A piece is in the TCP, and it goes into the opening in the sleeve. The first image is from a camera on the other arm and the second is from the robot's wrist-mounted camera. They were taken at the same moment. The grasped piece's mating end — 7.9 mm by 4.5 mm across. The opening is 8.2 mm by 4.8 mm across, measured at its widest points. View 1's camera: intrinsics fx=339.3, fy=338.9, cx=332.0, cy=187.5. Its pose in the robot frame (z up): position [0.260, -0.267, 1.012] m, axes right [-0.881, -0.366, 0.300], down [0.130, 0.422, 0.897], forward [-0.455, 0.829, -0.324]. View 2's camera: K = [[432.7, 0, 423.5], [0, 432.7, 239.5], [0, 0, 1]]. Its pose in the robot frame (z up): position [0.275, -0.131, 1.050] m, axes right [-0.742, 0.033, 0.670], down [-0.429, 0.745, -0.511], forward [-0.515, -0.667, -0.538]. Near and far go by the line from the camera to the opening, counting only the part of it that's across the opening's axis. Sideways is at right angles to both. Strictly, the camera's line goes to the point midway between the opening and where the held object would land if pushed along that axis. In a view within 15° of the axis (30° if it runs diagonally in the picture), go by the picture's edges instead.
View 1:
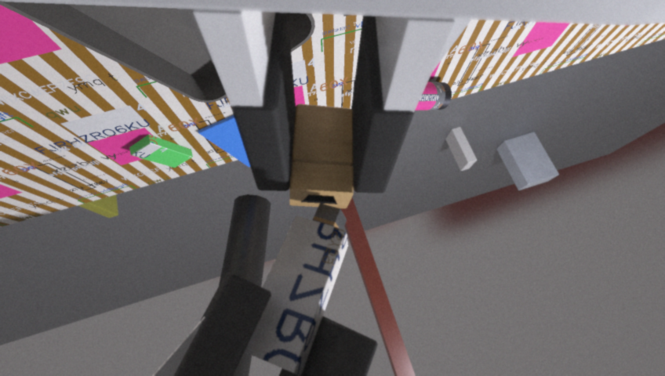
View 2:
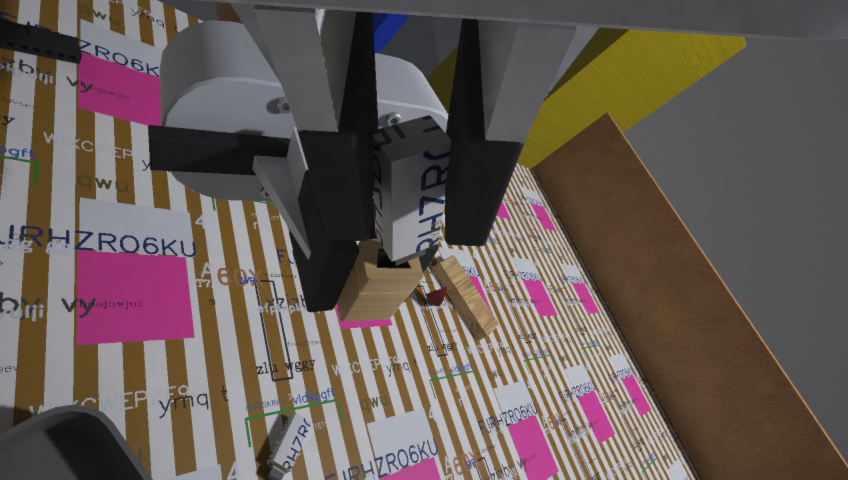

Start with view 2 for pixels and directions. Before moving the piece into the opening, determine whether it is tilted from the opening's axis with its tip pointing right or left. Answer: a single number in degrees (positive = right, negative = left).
+19

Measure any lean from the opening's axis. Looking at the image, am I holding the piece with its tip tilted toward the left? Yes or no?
No

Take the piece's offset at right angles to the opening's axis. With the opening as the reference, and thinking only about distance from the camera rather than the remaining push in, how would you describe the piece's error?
Further from the camera than the target

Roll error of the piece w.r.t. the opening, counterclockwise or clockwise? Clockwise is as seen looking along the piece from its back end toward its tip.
counterclockwise

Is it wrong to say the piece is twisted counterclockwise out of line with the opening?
No

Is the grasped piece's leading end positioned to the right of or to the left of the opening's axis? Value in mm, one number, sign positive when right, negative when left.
+2

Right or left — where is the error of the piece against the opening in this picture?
Right

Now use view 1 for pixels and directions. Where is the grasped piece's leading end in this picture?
[331, 210]

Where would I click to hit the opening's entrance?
[320, 199]

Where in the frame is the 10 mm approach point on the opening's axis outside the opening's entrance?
[318, 240]

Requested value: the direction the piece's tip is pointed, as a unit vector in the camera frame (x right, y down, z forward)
[0.34, -0.81, 0.49]

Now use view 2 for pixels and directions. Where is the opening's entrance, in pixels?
[392, 258]

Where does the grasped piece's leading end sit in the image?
[406, 253]

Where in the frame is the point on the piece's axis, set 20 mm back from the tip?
[409, 194]

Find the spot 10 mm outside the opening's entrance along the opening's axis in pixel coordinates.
[407, 234]

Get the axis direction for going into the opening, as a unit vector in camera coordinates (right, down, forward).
[-0.41, 0.57, 0.72]

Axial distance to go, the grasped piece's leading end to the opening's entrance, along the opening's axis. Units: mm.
3 mm

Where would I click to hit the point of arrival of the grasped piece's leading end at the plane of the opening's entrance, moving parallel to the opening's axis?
[402, 259]

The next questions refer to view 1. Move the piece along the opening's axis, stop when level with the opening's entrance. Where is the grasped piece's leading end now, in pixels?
[331, 200]
